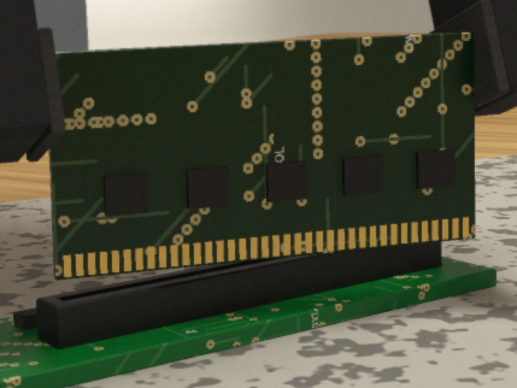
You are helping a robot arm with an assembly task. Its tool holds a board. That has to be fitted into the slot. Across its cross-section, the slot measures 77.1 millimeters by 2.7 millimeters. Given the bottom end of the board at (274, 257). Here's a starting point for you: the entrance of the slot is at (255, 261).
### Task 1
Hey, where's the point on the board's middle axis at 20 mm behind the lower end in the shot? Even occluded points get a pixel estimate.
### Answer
(272, 141)
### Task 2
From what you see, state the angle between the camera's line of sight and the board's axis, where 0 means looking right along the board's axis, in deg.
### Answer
77
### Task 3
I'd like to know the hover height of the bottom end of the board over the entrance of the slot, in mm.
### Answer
2.6
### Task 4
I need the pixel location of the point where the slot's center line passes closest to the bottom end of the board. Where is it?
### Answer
(254, 247)
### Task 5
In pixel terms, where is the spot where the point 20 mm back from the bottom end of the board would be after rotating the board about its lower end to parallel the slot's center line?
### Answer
(270, 141)
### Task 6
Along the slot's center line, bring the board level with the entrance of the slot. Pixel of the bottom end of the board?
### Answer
(275, 272)
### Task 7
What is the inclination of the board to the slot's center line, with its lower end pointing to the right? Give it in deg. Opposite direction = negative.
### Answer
-1
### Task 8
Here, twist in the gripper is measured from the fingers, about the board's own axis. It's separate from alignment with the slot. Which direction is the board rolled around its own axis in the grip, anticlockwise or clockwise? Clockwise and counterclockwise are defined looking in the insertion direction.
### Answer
Clockwise
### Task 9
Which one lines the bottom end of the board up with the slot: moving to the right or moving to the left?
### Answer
Left
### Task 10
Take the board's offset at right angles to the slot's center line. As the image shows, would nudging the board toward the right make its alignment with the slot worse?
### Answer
Yes
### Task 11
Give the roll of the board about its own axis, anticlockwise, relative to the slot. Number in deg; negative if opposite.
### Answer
-16
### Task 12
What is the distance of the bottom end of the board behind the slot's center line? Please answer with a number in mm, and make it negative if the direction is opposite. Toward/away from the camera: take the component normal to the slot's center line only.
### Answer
-8.5
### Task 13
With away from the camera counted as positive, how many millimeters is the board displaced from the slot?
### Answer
-8.5 mm
